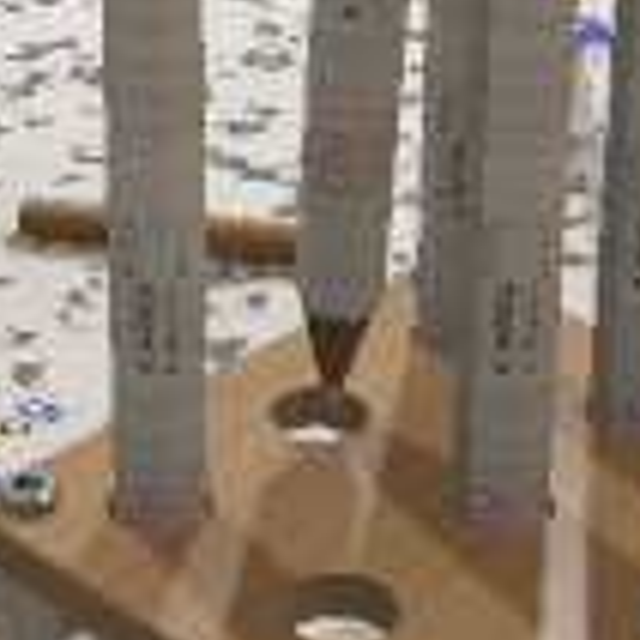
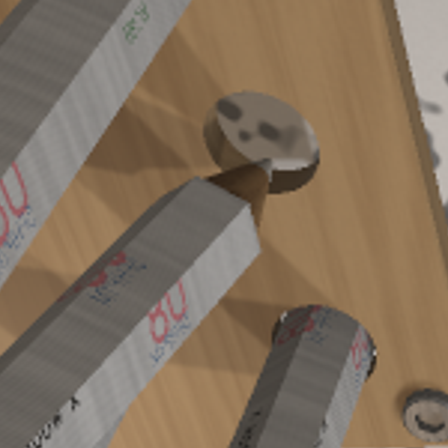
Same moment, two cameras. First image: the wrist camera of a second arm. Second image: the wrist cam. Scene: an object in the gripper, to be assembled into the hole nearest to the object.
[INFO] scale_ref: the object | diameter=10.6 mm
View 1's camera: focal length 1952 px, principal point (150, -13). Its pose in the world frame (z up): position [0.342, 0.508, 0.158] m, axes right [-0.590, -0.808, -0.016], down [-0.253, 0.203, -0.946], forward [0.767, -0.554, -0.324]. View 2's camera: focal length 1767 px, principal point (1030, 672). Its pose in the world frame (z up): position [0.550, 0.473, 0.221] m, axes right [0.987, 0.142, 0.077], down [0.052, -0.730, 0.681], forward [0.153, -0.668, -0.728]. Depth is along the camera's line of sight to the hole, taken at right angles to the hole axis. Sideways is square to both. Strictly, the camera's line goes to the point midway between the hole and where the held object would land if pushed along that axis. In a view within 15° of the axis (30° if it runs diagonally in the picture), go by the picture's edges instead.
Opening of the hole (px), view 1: (319, 413)
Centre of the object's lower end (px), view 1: (330, 404)
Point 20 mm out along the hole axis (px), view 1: (321, 260)
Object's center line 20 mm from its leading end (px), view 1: (340, 264)
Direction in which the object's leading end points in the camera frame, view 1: [-0.02, 0.89, 0.45]
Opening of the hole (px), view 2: (262, 143)
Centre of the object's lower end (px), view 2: (268, 162)
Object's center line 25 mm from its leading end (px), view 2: (172, 265)
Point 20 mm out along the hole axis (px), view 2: (214, 236)
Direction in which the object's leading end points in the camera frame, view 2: [0.04, -0.63, 0.78]
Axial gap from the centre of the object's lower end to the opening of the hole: 0.2 mm
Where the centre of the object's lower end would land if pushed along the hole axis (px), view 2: (268, 161)
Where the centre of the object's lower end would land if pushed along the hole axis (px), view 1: (330, 405)
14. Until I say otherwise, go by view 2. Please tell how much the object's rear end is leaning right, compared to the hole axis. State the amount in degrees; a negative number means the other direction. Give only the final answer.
-8
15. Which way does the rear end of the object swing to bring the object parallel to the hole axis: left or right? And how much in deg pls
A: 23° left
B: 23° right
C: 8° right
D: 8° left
C
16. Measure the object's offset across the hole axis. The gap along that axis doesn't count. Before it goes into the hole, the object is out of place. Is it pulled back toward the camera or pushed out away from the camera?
Pushed out
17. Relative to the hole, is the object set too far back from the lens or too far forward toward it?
Too far back from the lens, 1.6 mm.
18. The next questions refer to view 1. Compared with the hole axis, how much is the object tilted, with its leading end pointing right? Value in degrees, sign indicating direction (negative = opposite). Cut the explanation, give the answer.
-3
